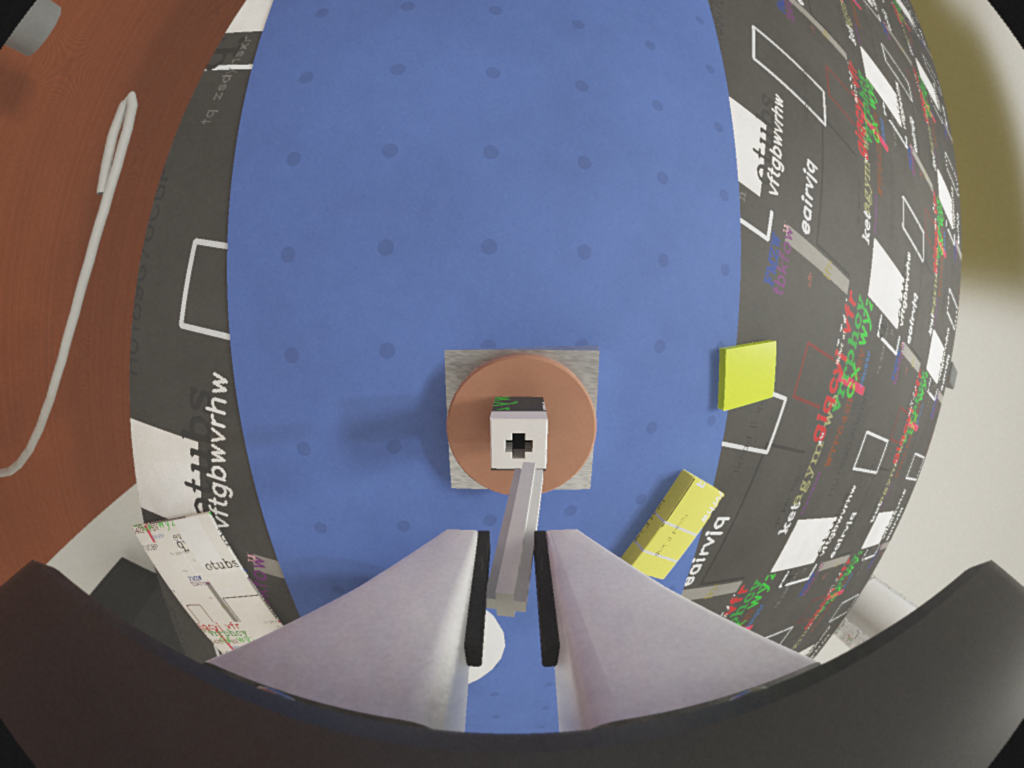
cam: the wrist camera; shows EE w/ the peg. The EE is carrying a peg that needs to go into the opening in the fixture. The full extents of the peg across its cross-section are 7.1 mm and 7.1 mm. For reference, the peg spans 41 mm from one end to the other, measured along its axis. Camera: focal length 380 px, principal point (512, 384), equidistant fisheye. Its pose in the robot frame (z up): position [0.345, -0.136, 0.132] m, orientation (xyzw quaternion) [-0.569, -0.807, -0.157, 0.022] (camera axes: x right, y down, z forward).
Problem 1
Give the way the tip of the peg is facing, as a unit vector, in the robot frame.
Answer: [-0.25, 0.27, -0.93]
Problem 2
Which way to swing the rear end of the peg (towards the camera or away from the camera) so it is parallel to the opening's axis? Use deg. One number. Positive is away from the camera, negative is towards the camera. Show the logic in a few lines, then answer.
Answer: If it were straight, the peg would be seen about 27° from end-on
It's seen about 35° from end-on
Its rear end leans 35 - 27 = 8° away from the camera, so its tip points towards the camera
Answer: -8
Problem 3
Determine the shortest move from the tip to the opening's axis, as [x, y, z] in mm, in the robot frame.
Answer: [-1.6, -3.5, -0.6]
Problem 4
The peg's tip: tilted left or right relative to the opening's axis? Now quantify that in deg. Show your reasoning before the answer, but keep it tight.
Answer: Tip at (529, 473)
30 mm back along its center line: (513, 561)
If it were straight, that would be at (531, 546)
The difference has a component of 18.7 px left
At about 5.35 px/mm, that's 18.7 / 5.35 = 3.5 mm
Its rear end leans asin(3.5 / 30) = 7° that way, so its tip points right
Answer: 7° right
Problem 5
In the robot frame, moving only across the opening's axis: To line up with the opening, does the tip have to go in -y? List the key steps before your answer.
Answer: Move right ≈ -2.7 mm, along [-0.37, 0.90, 0.24]
Move away from the camera ≈ -2.8 mm, along [0.92, 0.38, 0.01]
y: -2.7 × 0.9 + -2.8 × 0.38 = -3.5 mm
Answer: yes
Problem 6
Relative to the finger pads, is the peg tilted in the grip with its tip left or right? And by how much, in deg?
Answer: 8° right
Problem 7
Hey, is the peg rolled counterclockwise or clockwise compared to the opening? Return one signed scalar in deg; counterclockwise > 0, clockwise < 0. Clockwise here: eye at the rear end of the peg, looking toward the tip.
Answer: 0
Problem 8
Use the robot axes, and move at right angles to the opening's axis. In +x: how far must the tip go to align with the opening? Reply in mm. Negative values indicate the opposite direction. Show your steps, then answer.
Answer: Move right ≈ -2.7 mm, along [-0.37, 0.90, 0.24]
Move away from the camera ≈ -2.8 mm, along [0.92, 0.38, 0.01]
x: -2.7 × -0.37 + -2.8 × 0.92 = -1.6 mm
Answer: -1.6
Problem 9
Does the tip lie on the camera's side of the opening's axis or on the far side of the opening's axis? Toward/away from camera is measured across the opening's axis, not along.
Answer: far side
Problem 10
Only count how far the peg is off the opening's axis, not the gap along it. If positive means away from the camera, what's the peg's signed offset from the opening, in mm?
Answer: +2.8 mm
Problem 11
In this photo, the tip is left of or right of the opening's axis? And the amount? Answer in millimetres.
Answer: 2.7 mm right
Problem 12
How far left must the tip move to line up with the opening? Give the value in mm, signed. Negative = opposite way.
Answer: 2.7
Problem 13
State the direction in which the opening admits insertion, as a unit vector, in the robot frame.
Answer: [-0.09, 0.22, -0.97]
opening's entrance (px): (518, 446)
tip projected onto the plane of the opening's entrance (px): (528, 455)
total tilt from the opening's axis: 10°
